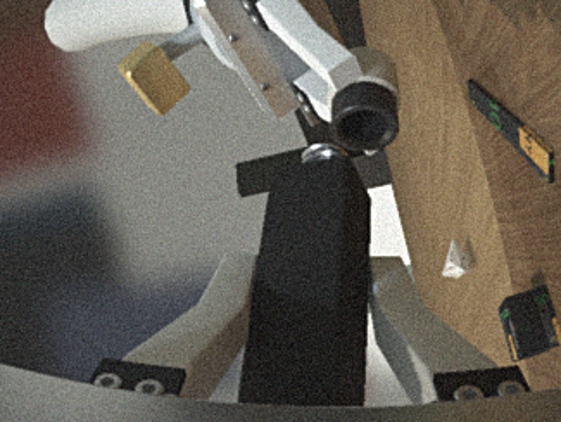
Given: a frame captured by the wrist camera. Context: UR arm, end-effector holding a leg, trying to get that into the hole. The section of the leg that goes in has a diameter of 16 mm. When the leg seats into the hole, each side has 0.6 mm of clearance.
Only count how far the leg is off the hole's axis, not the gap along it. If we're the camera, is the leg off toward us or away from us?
toward us

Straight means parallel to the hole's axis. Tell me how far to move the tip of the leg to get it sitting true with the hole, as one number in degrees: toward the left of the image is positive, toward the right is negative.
2°

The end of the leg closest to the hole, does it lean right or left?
It leans right.

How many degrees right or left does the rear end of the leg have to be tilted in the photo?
2° right.

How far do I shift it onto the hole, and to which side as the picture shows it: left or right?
14 mm to the right
